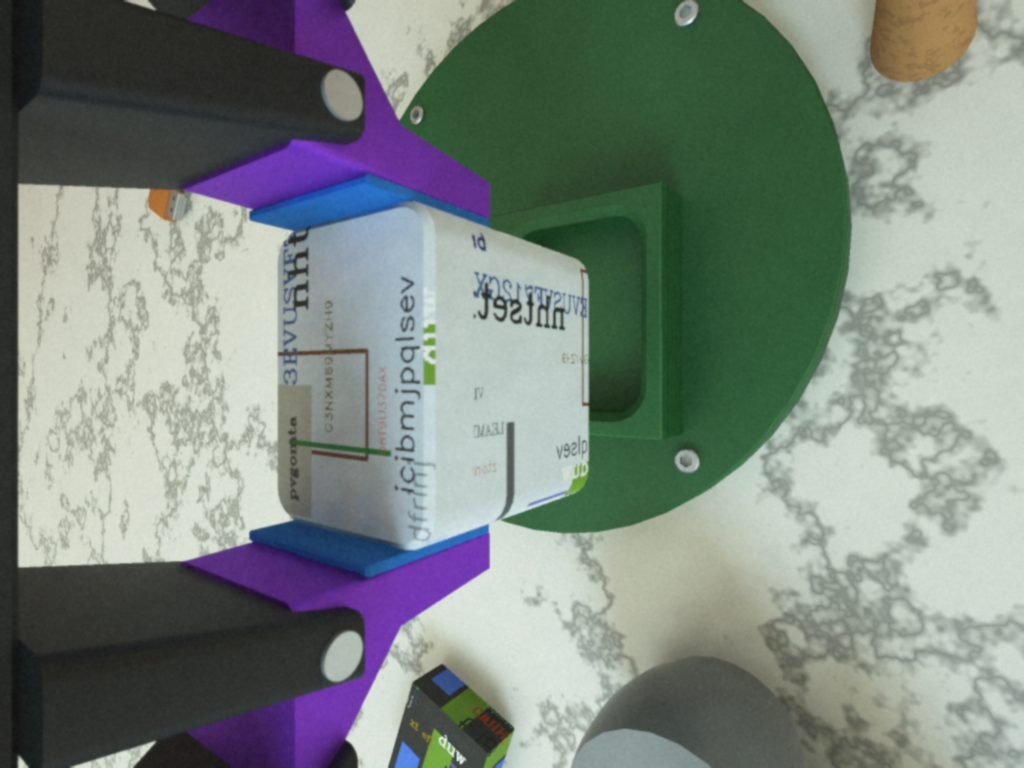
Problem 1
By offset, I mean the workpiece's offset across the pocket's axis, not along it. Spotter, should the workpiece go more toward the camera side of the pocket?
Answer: No

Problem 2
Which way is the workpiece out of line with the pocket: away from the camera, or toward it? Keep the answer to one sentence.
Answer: It is out of line toward the camera.

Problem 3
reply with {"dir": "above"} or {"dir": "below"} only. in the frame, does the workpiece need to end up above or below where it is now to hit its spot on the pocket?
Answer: {"dir": "above"}

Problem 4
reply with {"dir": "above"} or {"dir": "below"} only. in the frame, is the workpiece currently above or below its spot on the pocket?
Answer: {"dir": "below"}

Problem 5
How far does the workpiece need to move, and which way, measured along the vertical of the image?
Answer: 13.1 mm toward the top
